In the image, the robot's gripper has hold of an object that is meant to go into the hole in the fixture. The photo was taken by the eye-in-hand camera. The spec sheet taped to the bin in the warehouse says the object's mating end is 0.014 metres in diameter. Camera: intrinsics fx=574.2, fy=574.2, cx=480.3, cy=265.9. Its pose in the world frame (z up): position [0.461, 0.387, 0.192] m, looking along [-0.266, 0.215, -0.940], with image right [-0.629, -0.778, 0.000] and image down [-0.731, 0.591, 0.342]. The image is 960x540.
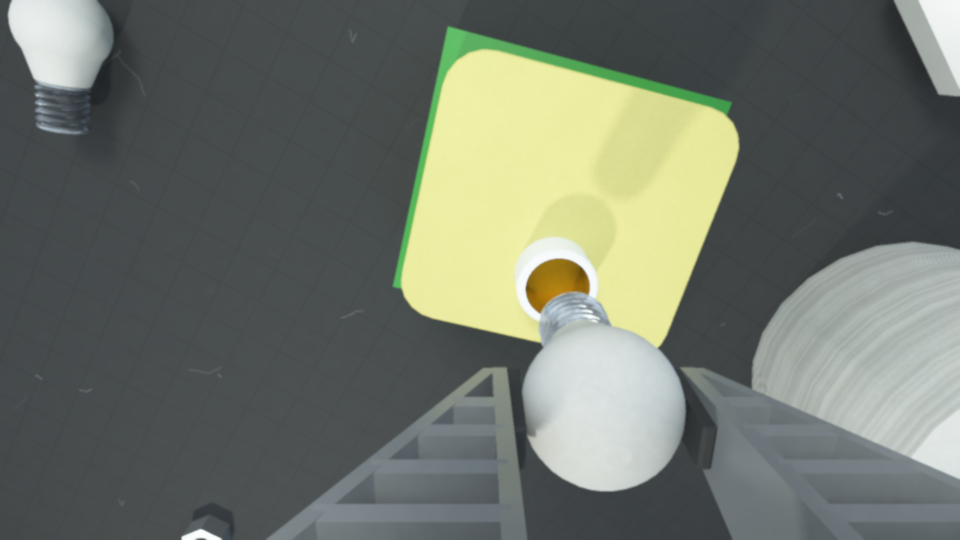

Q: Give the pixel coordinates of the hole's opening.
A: (557, 288)

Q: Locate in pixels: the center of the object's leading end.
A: (572, 322)

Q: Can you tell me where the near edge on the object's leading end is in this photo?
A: (562, 293)

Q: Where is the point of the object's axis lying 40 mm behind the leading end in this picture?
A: (616, 449)

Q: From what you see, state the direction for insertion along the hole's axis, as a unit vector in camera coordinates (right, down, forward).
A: [0.00, -0.34, 0.94]

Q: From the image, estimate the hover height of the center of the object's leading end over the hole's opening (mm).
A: 13.2 mm

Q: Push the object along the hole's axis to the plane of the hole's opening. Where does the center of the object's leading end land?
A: (563, 296)

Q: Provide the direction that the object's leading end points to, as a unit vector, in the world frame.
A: [0.00, 0.00, -1.00]

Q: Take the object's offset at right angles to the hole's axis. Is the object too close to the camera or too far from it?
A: Too far

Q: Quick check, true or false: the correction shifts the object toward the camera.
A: True

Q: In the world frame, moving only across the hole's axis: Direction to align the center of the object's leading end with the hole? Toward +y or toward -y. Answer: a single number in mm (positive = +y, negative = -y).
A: -0.2

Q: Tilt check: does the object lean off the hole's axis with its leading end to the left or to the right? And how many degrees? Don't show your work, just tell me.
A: 0°

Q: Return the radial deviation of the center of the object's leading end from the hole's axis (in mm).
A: 2.3 mm
